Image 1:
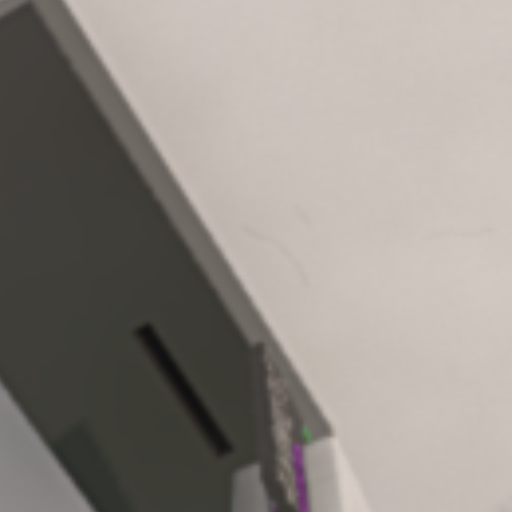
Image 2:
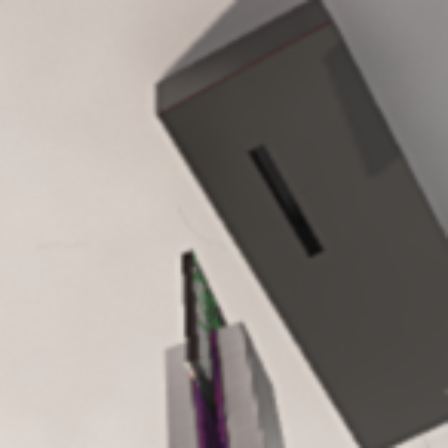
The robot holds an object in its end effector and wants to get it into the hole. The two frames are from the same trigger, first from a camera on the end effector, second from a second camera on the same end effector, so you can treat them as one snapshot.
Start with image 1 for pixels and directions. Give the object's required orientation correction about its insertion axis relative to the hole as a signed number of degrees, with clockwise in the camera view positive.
-6°

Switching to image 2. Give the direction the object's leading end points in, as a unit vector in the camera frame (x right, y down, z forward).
[-0.01, -0.40, 0.92]

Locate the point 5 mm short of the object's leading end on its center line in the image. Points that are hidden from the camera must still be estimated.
x=215, y=324

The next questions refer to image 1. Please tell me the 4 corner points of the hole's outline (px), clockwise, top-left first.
x=130, y=331, x=149, y=321, x=235, y=450, x=216, y=459

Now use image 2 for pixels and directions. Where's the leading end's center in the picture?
x=214, y=308

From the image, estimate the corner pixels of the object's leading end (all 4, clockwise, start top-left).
x=180, y=253, x=192, y=248, x=246, y=361, x=234, y=365

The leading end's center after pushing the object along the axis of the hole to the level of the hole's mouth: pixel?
x=206, y=246

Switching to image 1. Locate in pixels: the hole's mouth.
x=183, y=392

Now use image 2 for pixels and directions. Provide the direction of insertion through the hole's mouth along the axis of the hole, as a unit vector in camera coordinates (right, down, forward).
[-0.02, -0.39, 0.92]

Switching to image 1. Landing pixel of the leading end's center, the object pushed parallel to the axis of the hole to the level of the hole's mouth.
x=283, y=337

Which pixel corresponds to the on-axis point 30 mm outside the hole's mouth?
x=180, y=507

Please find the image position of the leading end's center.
x=292, y=417

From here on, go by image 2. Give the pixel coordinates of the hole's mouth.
x=286, y=202

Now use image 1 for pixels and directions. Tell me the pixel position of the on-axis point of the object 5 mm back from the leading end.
x=295, y=437

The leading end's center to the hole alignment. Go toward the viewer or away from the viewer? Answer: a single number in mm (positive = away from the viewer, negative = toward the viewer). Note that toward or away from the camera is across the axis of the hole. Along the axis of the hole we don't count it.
+8
